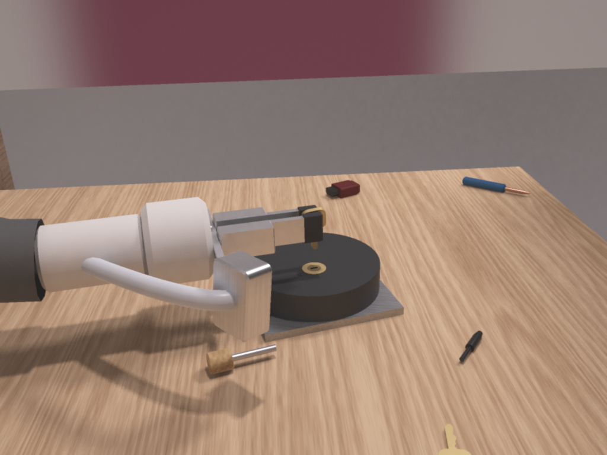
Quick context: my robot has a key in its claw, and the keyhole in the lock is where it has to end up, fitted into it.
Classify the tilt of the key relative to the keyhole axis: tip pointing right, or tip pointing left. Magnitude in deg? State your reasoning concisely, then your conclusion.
Tip at (315, 248)
30 mm back along its center line: (313, 222)
If it were straight, that would be at (314, 217)
The difference has a component of 0.9 px left
At about 1.17 px/mm, that's 0.9 / 1.17 = 0.8 mm
Its top leans asin(0.8 / 30) = 2° that way, so its tip points right
Answer: 2° right
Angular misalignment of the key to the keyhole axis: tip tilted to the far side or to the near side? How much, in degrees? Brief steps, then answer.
If it were straight, the key would be seen about 63° from end-on
It's seen about 48° from end-on
Its top leans 63 - 48 = 15° to the near side, so its tip points to the far side
Answer: 15° to the far side
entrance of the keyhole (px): (314, 268)
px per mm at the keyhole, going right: 1.1
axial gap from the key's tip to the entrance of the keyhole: 19.4 mm
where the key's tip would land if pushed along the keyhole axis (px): (315, 267)
